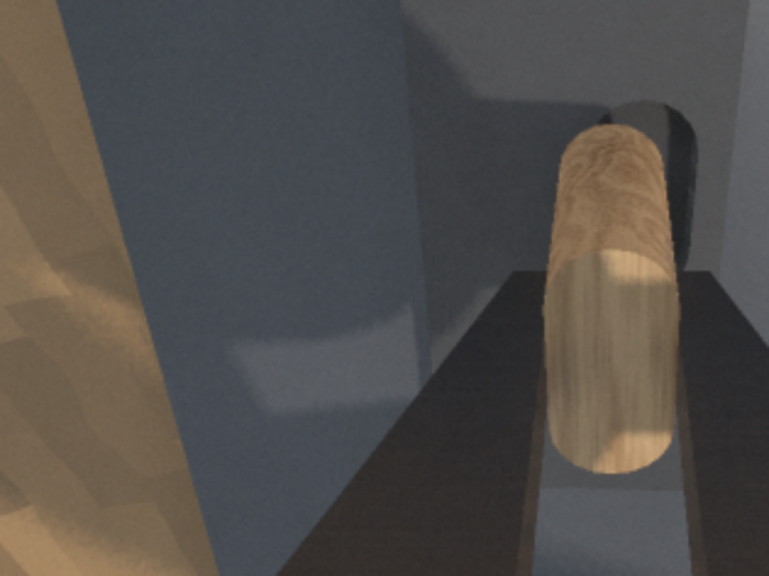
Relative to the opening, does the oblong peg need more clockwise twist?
Yes.

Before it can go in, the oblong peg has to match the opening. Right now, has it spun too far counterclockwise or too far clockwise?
counterclockwise

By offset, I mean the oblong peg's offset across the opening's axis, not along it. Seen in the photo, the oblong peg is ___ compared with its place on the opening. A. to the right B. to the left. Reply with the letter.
B
